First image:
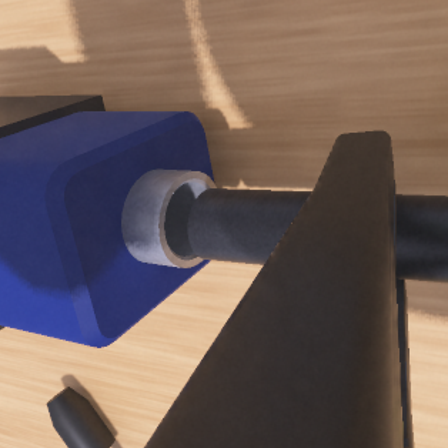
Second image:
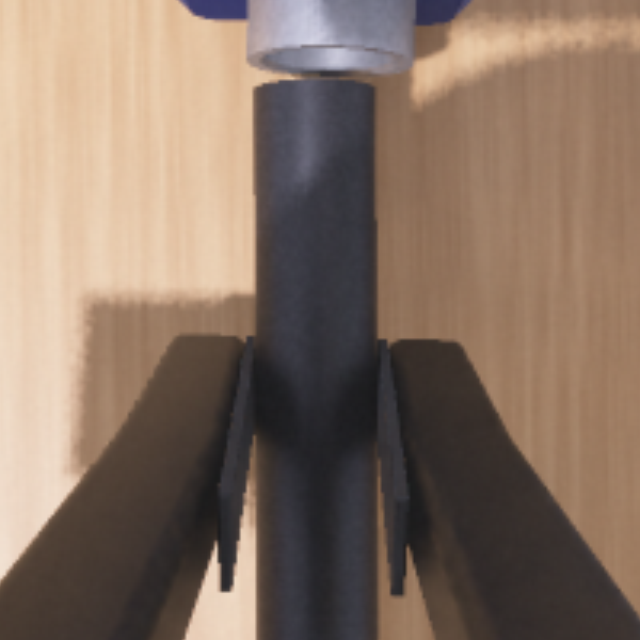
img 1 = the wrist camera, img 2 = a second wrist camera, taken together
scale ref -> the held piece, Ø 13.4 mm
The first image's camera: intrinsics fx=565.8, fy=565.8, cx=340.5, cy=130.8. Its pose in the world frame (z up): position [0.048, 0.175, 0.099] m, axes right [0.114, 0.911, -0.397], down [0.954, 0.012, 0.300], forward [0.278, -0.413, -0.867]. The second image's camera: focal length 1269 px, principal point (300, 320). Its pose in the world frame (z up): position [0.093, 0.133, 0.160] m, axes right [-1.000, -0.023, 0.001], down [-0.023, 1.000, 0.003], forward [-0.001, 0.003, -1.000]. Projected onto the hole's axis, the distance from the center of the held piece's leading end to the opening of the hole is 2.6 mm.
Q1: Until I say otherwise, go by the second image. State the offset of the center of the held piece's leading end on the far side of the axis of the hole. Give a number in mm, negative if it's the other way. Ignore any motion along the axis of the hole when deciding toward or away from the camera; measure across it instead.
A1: +1.8
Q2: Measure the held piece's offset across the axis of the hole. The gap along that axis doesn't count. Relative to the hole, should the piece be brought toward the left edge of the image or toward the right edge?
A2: It should be brought toward the right edge.
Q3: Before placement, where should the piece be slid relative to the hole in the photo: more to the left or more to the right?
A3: It should be slid more to the right.
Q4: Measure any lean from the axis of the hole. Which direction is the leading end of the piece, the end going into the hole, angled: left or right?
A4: left
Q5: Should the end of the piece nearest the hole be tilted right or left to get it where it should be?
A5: right
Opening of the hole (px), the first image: (192, 219)
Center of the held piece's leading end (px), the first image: (211, 223)
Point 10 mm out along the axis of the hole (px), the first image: (236, 223)
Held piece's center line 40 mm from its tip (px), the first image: (413, 236)
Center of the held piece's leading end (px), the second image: (314, 89)
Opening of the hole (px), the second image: (330, 62)
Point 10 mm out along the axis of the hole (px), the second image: (328, 155)
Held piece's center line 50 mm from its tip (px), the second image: (317, 547)
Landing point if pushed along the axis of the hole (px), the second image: (315, 66)
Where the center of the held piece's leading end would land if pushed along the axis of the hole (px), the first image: (200, 222)
